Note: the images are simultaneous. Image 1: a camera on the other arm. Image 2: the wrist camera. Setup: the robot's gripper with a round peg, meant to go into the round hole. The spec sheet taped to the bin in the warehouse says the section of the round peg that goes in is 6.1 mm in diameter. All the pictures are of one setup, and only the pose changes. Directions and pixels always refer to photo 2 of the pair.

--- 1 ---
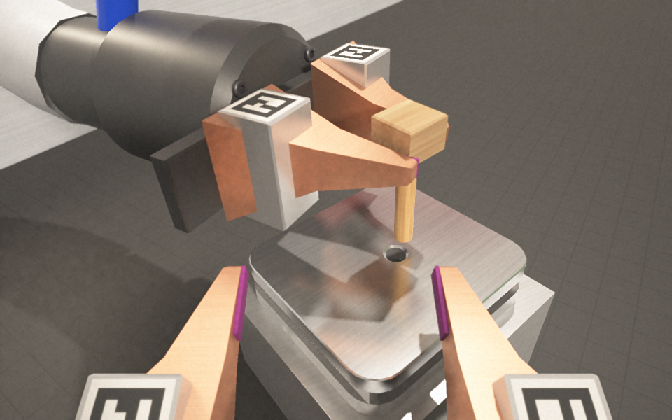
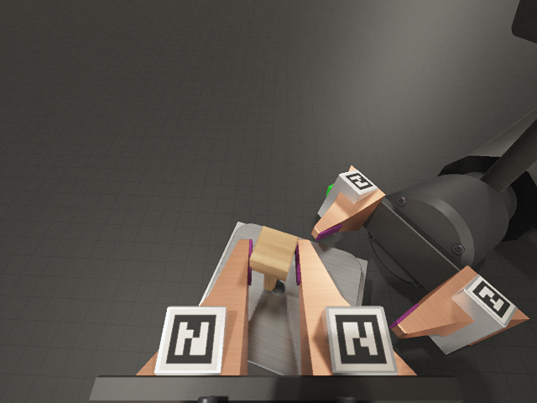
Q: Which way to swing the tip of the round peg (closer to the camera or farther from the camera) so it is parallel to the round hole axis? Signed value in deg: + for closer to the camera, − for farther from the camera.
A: -1

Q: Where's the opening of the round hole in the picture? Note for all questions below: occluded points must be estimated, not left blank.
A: (278, 287)

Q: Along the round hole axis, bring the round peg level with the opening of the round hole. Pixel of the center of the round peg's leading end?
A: (269, 286)

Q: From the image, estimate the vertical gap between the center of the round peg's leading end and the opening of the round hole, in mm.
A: 3.6

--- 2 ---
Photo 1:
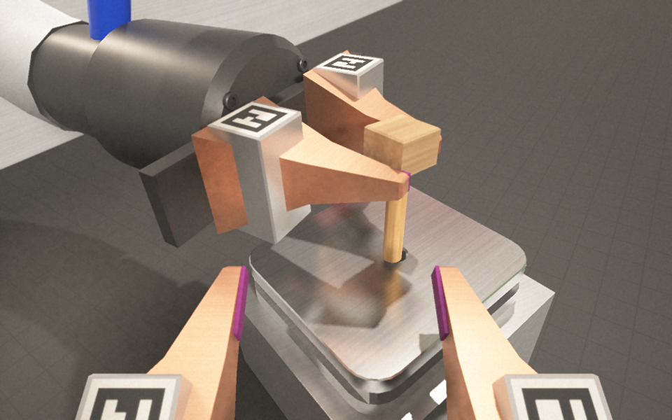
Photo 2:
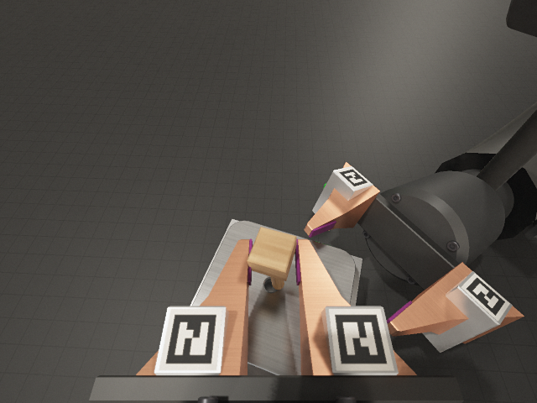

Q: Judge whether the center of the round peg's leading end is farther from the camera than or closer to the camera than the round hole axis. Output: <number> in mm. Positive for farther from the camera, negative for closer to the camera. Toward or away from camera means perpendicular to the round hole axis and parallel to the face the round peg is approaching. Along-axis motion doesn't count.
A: 0.5

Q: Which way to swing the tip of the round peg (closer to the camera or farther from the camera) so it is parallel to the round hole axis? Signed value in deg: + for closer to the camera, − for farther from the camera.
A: 1

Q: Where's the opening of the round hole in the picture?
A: (271, 284)

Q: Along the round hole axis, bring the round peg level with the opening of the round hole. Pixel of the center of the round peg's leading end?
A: (278, 284)

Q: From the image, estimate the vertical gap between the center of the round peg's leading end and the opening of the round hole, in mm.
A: 1.2

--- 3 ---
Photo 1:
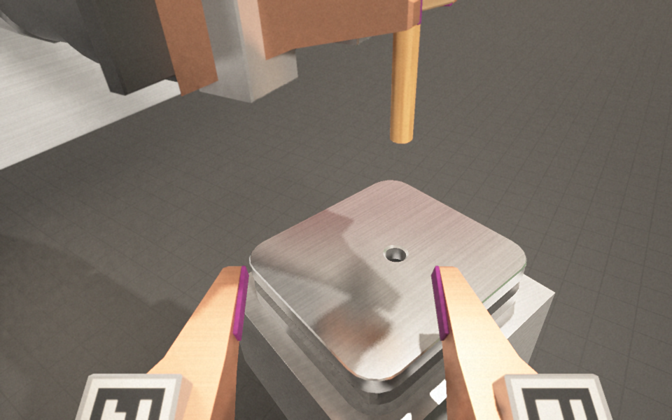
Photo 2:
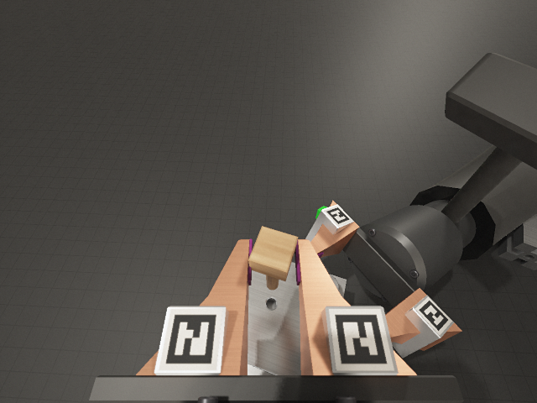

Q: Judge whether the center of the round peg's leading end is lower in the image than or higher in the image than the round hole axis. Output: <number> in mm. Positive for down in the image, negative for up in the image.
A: 0.1

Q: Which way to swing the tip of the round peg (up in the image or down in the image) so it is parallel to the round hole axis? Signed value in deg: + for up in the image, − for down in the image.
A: 0

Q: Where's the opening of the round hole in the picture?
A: (271, 303)

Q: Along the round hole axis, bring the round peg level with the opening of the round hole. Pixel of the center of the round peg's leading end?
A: (271, 303)

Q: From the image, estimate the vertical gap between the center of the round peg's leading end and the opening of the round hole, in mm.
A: 41.7

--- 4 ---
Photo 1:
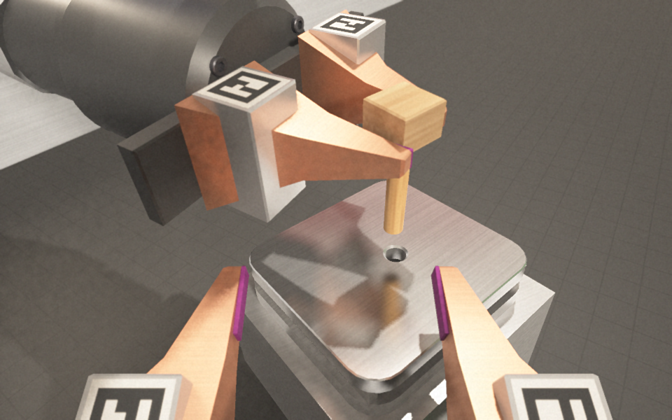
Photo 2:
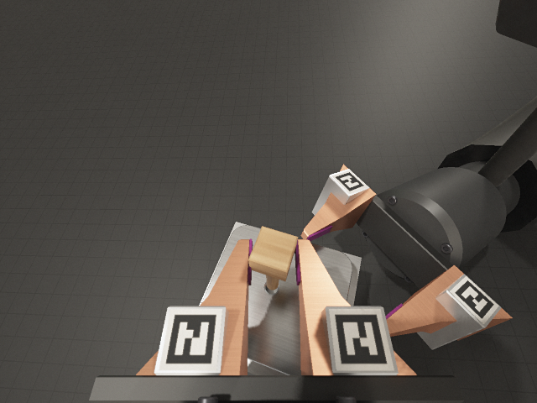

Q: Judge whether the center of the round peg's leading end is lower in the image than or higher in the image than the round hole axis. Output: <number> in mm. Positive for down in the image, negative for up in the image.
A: 0.9

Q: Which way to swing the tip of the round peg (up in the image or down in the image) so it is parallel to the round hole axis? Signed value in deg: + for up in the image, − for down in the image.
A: 4

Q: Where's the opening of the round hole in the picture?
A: (271, 287)

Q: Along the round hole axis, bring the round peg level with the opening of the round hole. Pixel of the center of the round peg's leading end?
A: (273, 288)

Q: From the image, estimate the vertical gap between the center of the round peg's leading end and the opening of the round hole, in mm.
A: 10.9
